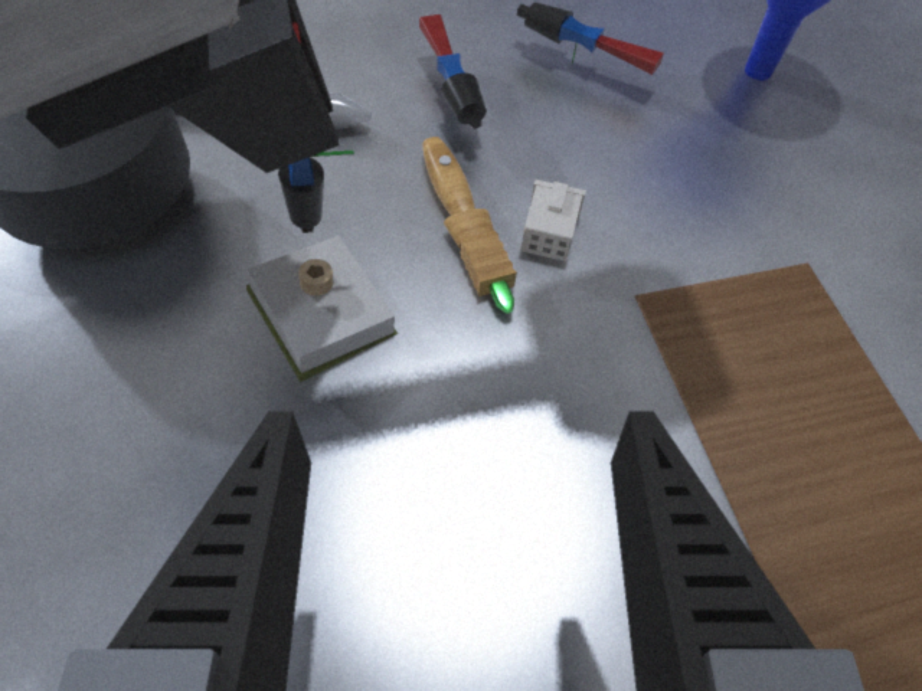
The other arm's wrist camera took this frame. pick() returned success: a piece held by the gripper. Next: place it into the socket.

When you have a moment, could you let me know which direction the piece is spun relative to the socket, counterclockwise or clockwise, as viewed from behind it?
Clockwise
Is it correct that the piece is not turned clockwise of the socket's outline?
No
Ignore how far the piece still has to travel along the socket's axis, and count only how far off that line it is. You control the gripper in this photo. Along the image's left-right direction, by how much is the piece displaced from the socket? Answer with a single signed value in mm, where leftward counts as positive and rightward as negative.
+1.2 mm
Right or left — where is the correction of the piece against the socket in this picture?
Right
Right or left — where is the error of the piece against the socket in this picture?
Left
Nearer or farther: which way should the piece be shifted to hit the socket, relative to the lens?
Nearer
